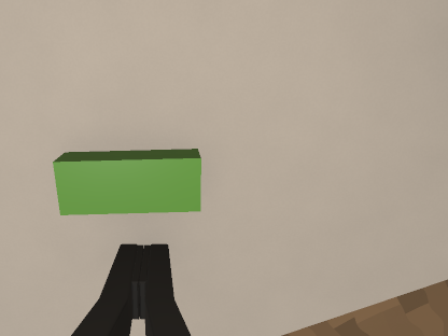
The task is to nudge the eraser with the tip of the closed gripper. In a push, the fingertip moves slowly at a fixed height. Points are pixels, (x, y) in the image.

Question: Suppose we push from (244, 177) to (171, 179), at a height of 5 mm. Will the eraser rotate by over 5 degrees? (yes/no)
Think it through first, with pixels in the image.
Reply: In the image, it goes mostly left.
The center of mass is at (131, 181).
The push's line passes through the center of mass.
Pushing left, through the center of mass, slides it with almost no turn.
Answer: no
